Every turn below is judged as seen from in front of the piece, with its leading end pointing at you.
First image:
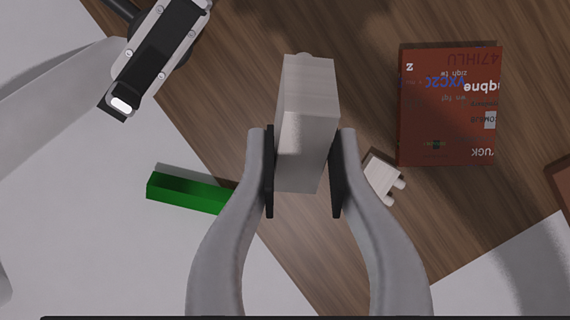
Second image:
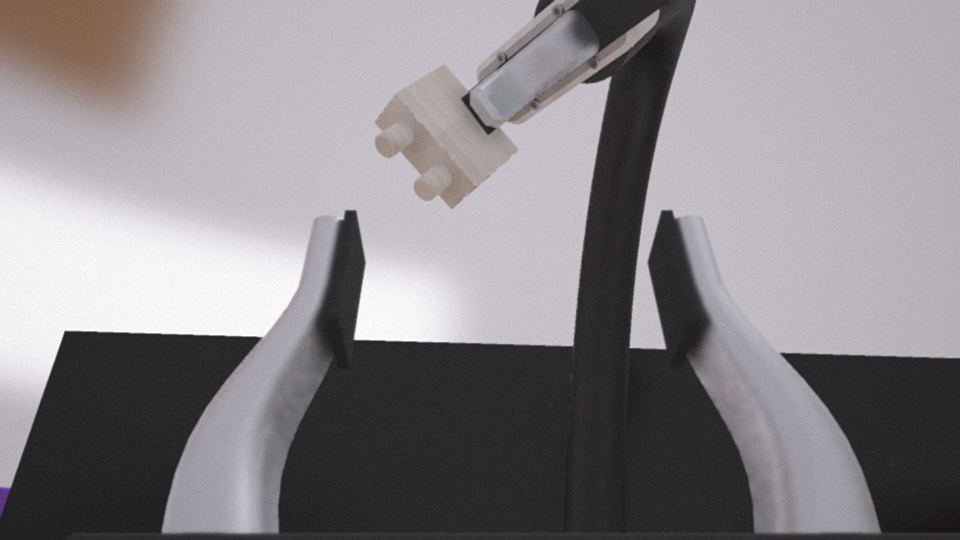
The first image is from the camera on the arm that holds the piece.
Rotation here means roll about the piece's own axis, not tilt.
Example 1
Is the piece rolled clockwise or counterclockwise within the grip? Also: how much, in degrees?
counterclockwise, 7 degrees

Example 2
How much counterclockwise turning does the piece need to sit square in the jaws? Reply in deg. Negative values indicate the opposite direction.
-7
